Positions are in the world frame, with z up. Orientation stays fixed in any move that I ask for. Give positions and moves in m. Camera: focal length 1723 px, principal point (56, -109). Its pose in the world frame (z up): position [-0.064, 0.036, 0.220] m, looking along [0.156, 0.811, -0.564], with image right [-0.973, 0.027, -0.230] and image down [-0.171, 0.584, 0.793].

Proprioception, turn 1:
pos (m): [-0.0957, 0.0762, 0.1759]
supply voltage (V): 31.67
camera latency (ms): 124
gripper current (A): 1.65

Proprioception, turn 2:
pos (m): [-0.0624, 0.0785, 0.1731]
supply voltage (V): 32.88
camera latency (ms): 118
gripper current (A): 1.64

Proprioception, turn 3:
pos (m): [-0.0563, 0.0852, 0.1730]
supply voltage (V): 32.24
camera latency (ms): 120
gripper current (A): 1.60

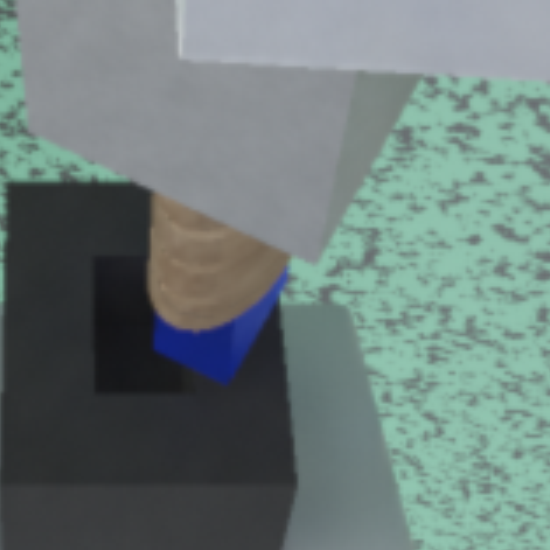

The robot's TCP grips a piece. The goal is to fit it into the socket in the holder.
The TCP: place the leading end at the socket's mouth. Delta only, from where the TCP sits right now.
[0.0045, 0.0007, 0.0010]
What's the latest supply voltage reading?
32.24 V
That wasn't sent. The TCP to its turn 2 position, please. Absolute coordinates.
[-0.0624, 0.0785, 0.1731]
